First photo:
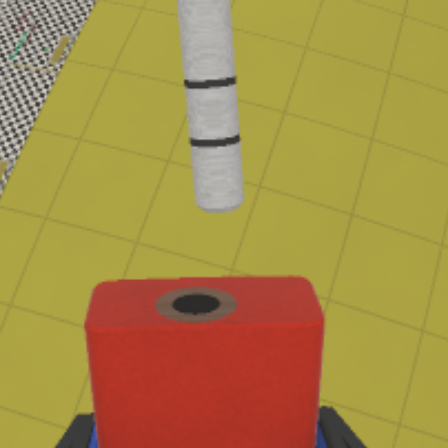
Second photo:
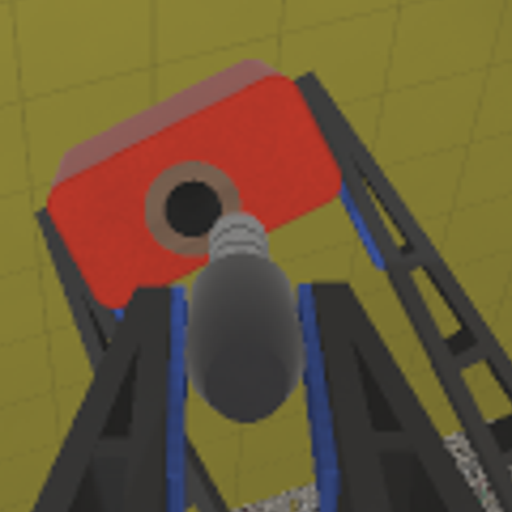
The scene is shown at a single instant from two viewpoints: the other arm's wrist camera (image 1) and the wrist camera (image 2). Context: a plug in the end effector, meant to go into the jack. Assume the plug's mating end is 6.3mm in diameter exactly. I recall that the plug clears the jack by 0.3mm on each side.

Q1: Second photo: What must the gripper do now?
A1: Swing the plug's back end 4° to the right, pivoting on its tip. Move the plug 4.3 mm to the left and 1.0 mm toward the top of the picture. Then guide it straight in.
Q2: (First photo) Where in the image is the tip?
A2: (220, 208)
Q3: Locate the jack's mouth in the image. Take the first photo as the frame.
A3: (196, 304)
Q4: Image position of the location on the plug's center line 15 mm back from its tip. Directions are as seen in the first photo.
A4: (211, 96)
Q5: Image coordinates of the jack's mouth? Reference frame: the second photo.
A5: (192, 209)
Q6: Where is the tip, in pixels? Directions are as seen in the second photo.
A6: (238, 239)
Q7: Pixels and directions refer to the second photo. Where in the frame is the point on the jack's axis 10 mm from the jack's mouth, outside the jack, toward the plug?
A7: (196, 222)
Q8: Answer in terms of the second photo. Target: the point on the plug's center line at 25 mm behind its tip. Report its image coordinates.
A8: (241, 291)
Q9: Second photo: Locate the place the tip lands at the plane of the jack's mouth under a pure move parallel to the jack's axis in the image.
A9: (228, 216)
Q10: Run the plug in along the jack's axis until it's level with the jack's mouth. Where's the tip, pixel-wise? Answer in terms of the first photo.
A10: (221, 312)
